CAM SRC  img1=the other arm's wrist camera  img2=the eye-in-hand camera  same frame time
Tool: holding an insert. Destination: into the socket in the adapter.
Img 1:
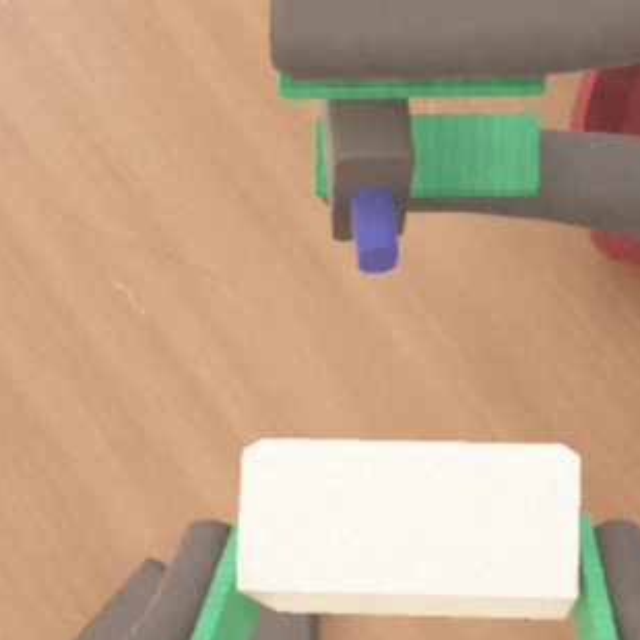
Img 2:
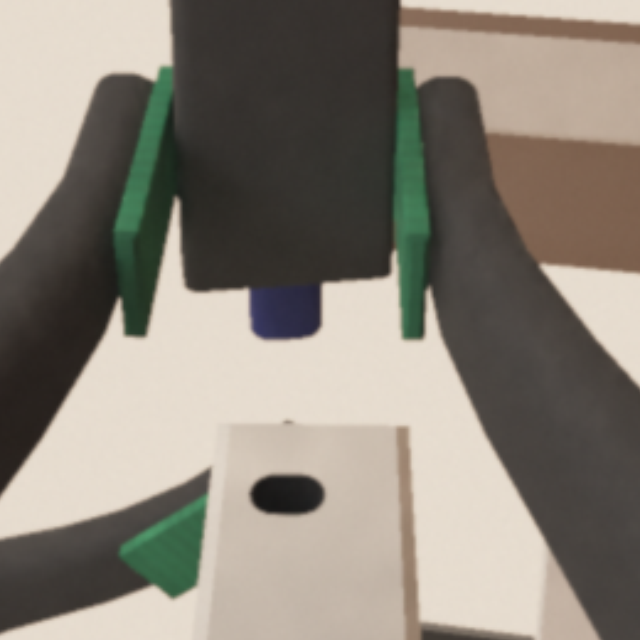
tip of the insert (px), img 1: (377, 261)
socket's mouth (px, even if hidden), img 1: (369, 457)
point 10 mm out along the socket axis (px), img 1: (373, 369)
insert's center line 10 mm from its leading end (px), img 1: (368, 177)
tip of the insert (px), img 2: (286, 327)
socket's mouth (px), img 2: (287, 494)
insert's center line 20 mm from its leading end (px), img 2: (284, 135)
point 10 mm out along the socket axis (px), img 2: (286, 424)
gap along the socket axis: 22.5 mm
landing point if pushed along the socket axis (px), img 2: (287, 494)
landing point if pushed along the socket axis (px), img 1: (370, 457)
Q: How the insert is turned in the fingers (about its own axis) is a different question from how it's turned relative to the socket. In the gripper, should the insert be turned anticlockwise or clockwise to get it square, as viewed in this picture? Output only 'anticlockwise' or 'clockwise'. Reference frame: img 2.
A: clockwise
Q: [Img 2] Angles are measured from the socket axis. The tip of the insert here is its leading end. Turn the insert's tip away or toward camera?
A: away
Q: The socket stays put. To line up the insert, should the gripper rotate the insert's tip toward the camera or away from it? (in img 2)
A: Rotate the tip 8.2° away from the camera.
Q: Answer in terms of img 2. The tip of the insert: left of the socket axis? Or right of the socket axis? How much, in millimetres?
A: 0.0 mm
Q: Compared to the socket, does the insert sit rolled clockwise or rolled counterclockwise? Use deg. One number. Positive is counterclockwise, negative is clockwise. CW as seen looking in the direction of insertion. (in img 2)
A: 9.7
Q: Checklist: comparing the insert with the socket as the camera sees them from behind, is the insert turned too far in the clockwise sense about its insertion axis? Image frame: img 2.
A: No
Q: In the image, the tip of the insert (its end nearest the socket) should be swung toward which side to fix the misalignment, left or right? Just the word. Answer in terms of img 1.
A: left
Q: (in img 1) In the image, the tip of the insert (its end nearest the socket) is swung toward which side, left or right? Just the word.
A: right
